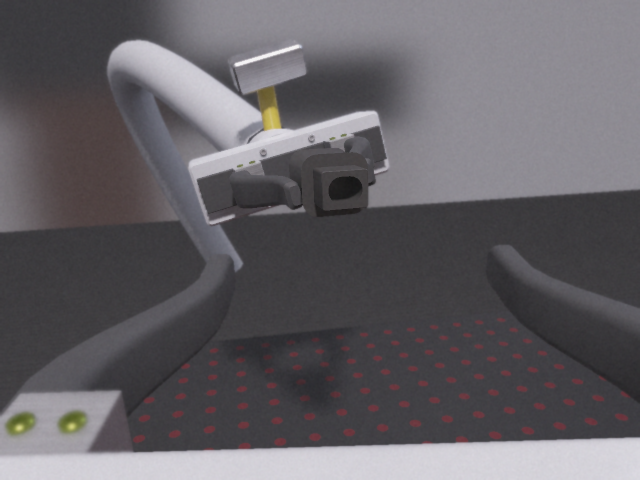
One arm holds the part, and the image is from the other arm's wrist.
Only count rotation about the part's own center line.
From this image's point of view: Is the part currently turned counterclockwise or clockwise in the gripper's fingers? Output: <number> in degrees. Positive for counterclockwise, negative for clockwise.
-13
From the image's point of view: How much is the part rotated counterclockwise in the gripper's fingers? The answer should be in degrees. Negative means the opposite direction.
-13
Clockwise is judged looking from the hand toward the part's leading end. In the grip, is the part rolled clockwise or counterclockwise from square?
Counterclockwise
